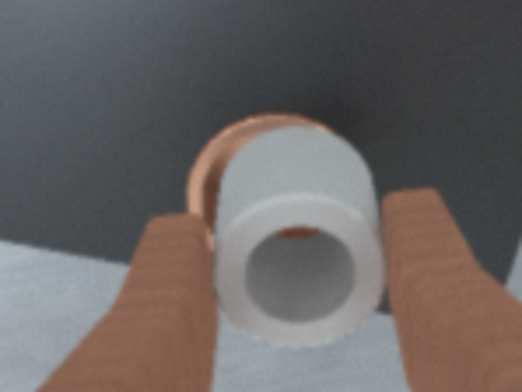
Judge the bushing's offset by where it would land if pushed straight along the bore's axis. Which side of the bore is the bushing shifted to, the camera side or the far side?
The camera side, 6.0 mm.
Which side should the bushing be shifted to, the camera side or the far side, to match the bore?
The far side, 6.0 mm.
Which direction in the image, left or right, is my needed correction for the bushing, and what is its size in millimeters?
Left, 3.7 mm
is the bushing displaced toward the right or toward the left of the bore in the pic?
toward the right
